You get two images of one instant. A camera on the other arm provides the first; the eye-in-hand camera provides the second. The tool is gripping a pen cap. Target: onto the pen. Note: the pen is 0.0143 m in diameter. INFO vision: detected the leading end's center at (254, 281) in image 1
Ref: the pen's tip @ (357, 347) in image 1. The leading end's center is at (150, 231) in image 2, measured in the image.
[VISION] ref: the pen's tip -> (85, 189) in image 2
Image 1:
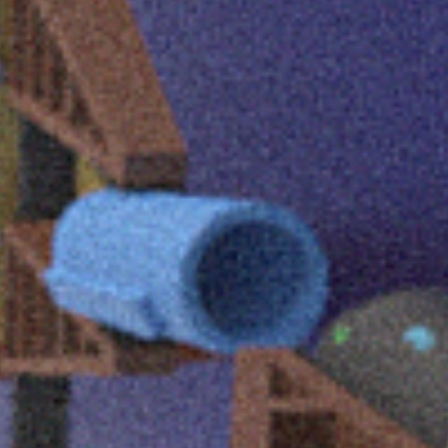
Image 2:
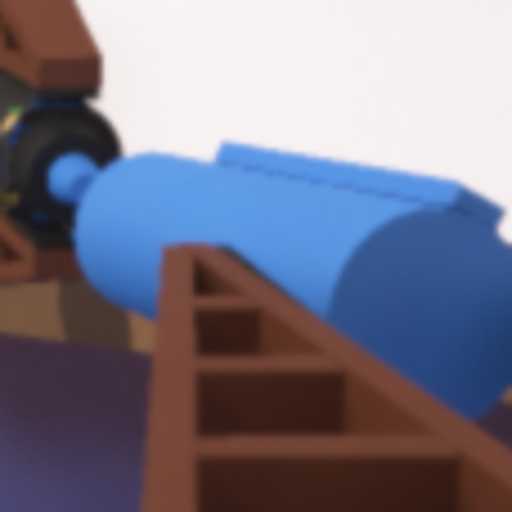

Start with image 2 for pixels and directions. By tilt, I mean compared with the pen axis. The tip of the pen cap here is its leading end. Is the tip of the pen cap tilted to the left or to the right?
The tip is tilted to the left.

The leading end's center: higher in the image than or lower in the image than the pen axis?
Higher

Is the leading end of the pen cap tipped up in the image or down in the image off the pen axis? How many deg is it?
6 degrees down
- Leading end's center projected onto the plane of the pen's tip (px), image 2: (85, 176)
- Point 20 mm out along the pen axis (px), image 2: (127, 225)
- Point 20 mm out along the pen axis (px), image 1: (293, 299)
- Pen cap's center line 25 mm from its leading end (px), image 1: (178, 265)
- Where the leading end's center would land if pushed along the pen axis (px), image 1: (340, 346)
